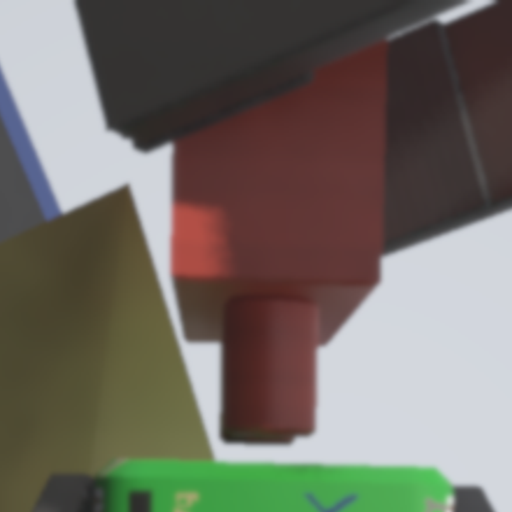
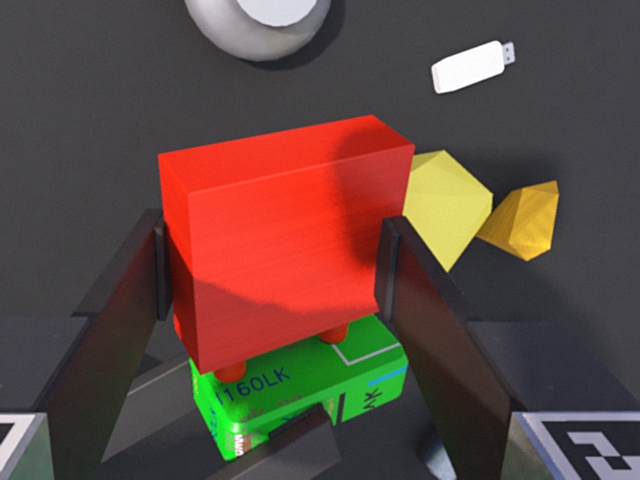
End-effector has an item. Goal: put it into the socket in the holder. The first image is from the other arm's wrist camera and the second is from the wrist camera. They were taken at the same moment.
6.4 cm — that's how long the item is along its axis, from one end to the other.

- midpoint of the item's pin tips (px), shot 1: (262, 440)
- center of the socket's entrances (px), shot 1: (239, 464)
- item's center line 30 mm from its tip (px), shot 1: (267, 147)
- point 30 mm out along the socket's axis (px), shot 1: (245, 173)
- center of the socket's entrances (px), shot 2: (282, 351)
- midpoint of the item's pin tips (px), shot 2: (282, 351)
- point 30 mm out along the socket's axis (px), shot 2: (286, 270)
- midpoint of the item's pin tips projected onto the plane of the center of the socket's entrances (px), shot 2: (282, 357)
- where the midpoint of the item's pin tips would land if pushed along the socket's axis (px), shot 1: (261, 464)

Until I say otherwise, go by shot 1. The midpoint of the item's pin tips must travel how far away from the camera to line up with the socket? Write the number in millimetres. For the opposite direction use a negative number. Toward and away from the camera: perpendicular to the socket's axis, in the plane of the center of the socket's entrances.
1.2

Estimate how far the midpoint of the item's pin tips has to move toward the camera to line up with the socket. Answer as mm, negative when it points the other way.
-1.2

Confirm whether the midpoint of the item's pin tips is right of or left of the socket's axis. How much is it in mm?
right, 2.3 mm

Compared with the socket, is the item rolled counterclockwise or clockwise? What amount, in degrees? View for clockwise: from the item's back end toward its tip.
0°

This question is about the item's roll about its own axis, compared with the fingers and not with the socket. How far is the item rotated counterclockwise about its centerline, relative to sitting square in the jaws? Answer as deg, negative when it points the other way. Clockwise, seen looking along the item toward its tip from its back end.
27
